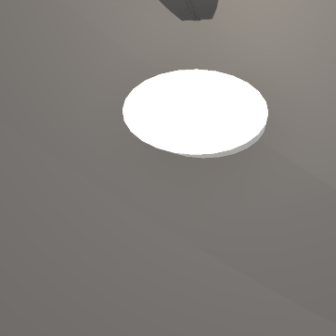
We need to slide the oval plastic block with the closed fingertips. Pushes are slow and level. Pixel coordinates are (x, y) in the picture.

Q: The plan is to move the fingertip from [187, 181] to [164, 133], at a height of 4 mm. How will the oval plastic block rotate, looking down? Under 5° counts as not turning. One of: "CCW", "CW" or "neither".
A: CW
